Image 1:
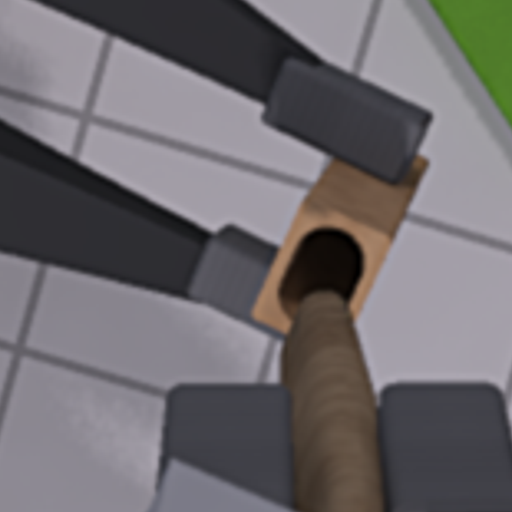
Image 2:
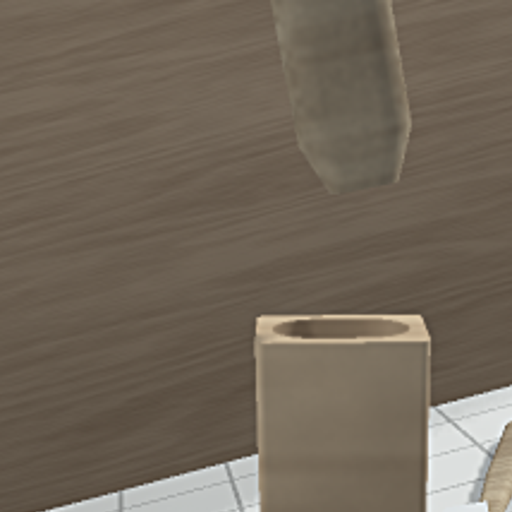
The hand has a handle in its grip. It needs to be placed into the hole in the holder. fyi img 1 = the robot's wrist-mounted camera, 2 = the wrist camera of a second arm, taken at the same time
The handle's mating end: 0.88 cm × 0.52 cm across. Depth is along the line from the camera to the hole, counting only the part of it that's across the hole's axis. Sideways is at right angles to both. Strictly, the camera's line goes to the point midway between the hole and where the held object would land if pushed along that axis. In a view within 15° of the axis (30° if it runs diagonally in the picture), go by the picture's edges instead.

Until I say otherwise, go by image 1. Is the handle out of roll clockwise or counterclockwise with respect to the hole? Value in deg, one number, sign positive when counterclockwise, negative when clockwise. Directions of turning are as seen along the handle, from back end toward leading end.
-1
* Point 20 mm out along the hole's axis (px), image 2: (339, 58)
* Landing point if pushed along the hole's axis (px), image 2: (364, 323)
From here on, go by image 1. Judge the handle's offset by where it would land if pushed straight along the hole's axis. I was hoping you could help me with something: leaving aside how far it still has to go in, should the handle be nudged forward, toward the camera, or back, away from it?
forward
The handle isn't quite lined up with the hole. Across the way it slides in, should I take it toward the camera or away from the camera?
toward
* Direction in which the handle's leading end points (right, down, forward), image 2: [0.19, 0.94, 0.28]
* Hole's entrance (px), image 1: (321, 278)
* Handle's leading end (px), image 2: (364, 188)
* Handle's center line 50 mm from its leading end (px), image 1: (329, 432)
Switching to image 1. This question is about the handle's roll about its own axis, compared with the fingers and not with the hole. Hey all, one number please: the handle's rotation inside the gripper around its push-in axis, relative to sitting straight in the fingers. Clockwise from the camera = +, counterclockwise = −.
25°
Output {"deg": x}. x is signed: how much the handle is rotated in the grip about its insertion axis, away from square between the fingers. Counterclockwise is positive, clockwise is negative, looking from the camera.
{"deg": -25}
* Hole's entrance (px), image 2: (341, 328)
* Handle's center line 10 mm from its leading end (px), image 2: (340, 53)
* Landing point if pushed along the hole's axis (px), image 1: (330, 303)
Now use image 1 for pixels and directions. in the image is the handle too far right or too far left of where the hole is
too far right
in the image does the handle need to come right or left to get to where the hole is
left
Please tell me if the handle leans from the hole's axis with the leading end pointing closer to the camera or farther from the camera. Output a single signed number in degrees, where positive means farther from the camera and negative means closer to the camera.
11
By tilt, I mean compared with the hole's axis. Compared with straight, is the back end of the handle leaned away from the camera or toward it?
Toward the camera
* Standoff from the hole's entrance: 10 mm
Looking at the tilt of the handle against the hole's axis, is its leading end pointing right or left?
Left
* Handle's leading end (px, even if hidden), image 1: (315, 331)
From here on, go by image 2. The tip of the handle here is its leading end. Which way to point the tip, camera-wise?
Away from the camera.
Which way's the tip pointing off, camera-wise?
Toward the camera.
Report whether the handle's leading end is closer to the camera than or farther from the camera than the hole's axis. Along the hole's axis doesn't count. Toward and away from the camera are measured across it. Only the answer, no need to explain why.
Farther
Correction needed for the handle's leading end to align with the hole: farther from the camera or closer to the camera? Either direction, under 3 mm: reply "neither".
neither
